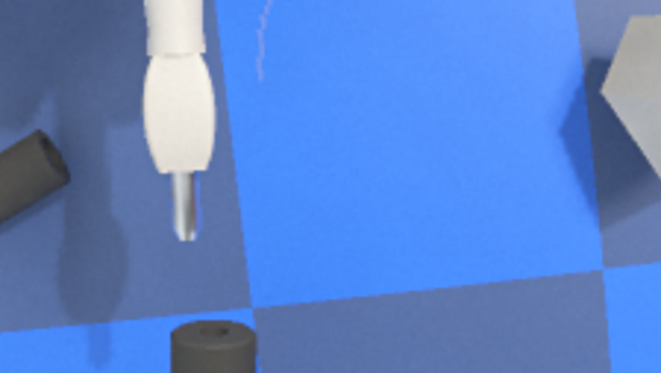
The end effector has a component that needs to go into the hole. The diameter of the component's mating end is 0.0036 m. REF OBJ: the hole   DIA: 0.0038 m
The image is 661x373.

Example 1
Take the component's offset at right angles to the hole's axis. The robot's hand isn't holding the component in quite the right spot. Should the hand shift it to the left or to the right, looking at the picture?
It should shift it to the right.

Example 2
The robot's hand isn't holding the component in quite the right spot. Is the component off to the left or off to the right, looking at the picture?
It's off to the left.

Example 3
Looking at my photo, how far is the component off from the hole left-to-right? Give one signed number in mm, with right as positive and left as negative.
-3.0 mm

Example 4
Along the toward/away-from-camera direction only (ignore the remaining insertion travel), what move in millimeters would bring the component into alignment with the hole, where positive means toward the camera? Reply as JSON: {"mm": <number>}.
{"mm": 2.7}

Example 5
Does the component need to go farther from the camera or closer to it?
Closer to the camera, by 2.7 mm.

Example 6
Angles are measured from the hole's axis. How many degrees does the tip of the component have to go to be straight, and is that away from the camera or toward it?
6°, away from the camera

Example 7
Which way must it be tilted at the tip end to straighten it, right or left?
left

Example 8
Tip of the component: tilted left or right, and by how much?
Right by 3°

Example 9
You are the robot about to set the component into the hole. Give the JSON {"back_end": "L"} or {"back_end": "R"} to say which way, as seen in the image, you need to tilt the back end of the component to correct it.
{"back_end": "R"}
